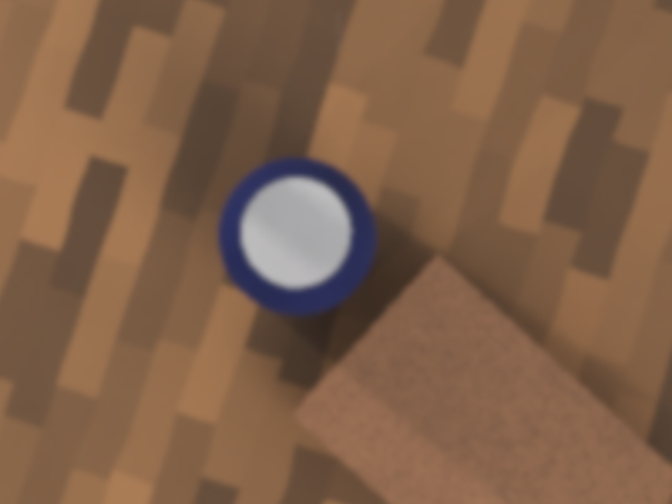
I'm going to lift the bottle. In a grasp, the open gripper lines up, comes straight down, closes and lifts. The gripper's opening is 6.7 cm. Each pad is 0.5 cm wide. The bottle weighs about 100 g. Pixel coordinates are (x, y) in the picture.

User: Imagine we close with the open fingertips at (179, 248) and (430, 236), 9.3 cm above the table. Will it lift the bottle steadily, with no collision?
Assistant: Yes
